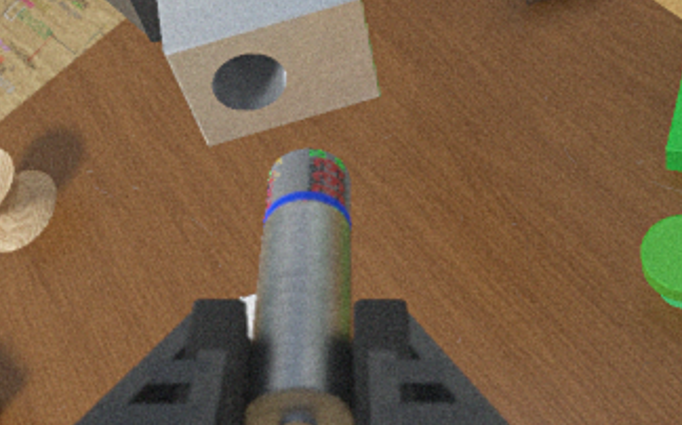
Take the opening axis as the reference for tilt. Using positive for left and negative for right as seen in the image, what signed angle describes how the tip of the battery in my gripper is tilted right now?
-11°
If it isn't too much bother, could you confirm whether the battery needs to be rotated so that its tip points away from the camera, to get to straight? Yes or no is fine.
No
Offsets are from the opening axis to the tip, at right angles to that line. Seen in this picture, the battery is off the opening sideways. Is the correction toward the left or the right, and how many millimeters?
Toward the left, 7 mm
